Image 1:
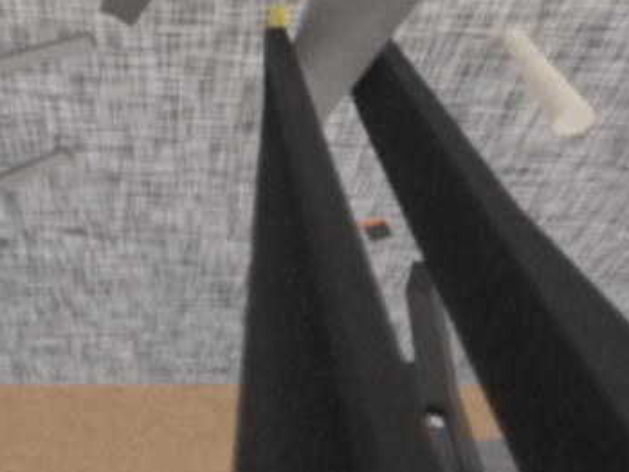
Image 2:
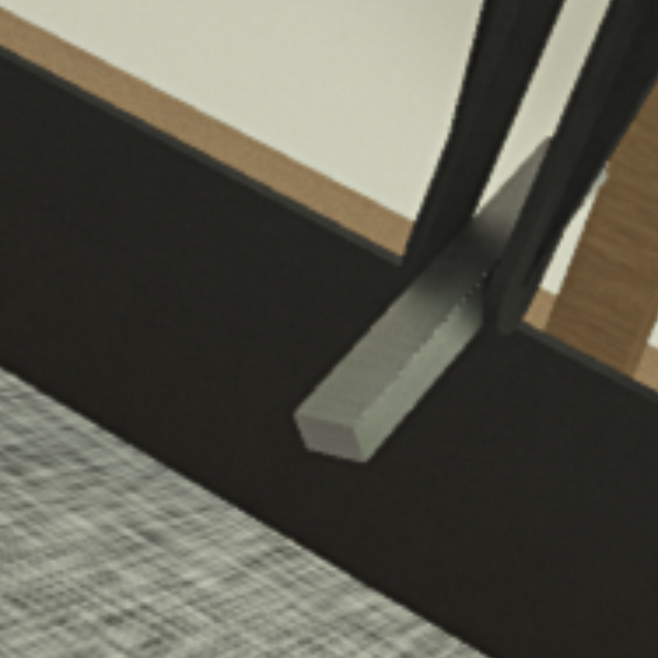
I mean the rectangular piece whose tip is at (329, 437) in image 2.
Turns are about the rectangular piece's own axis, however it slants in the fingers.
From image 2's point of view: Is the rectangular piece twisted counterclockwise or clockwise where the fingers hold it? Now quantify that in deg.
counterclockwise, 20.5 deg
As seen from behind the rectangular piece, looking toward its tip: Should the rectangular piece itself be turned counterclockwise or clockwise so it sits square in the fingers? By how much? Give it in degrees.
counterclockwise, 20.5 deg
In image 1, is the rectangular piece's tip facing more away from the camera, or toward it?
away
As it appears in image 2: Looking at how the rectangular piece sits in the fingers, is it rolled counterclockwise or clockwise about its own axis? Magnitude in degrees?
counterclockwise, 20.5 deg
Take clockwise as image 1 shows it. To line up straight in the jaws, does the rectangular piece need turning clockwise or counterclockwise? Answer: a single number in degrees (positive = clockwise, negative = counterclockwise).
-20.5
